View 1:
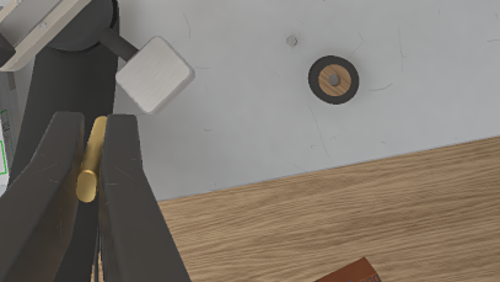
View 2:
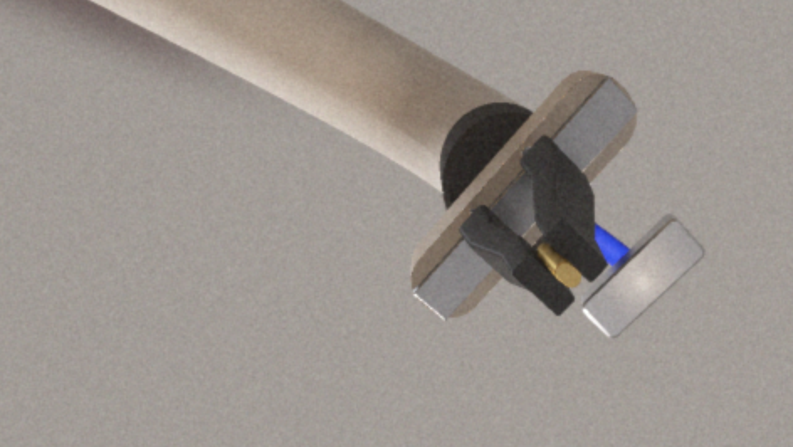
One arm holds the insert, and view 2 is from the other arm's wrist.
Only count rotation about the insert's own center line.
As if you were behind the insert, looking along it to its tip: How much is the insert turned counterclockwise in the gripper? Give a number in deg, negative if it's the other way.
-4.9
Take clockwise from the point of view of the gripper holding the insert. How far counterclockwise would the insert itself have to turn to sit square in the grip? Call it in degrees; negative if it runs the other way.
4.9
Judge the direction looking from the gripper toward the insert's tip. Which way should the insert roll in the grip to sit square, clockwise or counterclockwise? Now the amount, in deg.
4.9° counterclockwise
